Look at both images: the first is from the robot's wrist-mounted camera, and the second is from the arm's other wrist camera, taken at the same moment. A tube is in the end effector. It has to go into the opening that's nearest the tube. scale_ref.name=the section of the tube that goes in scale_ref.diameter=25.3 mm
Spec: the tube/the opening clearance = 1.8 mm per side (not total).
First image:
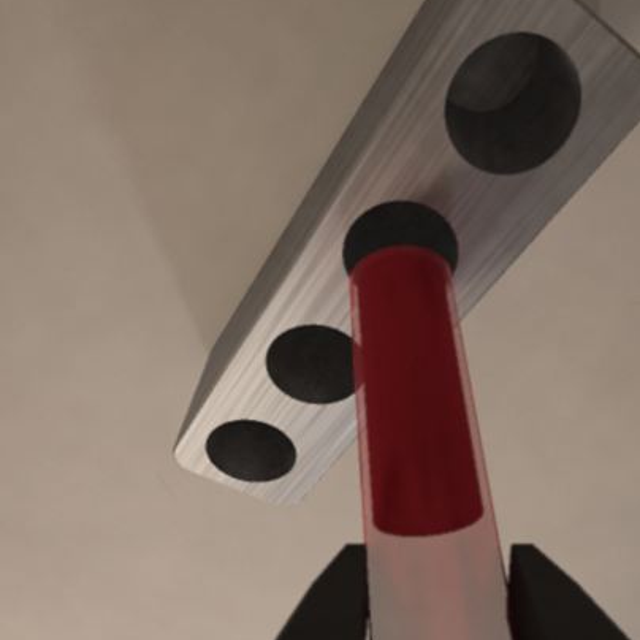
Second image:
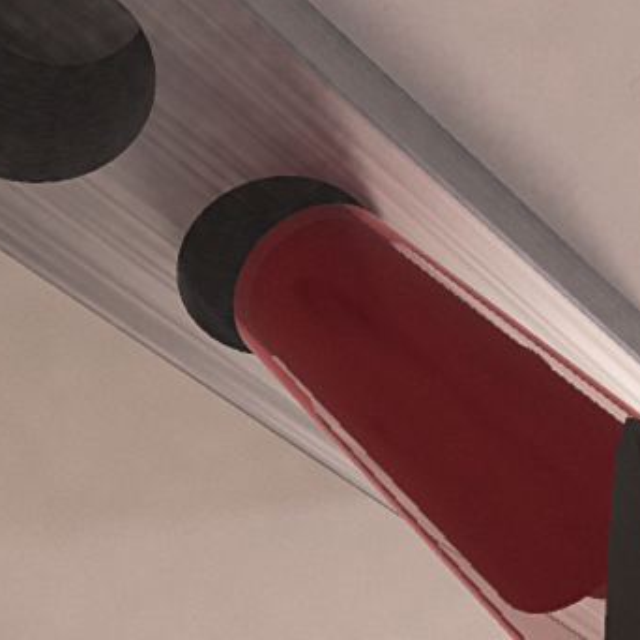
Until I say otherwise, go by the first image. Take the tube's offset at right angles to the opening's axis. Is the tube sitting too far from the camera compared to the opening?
Yes
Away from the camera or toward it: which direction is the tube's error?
Away from the camera.
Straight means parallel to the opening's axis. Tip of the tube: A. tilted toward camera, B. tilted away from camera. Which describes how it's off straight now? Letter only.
A
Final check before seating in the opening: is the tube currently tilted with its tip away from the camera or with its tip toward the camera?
It is tilted with its tip 18.1° toward the camera.
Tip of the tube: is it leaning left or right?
Left.
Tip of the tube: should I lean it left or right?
Right.
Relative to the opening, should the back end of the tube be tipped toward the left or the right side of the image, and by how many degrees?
Toward the left side, 4.3 degrees
